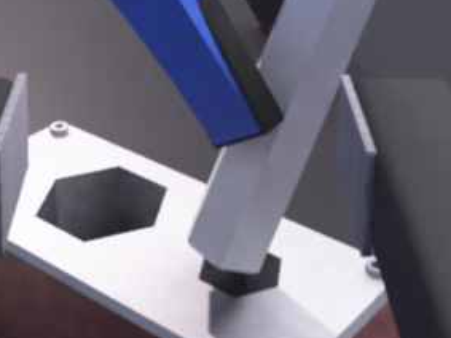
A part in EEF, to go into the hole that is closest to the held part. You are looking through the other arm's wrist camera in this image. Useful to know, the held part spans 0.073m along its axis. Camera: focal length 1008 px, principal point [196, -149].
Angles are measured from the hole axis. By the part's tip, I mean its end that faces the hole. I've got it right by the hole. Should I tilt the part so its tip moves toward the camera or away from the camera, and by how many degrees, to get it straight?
Tip away from the camera, 8°
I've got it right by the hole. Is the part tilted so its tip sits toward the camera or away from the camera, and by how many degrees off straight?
Tip toward the camera, 8°
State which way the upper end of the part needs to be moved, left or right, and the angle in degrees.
Left, 22 degrees
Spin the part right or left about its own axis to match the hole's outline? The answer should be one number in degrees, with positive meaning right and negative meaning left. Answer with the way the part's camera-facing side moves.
-2
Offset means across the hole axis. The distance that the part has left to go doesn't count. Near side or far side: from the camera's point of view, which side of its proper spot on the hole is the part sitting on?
Near side
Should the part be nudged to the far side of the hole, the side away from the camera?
Yes
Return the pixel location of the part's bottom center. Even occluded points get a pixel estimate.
[222, 251]
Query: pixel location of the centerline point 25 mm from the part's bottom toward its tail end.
[266, 146]
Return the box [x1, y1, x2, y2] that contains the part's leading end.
[190, 230, 253, 273]
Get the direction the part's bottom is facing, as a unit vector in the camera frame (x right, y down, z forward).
[-0.37, 0.92, 0.10]
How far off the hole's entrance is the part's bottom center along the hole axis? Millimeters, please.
5.9 mm
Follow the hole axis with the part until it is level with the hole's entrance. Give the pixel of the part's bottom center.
[222, 276]
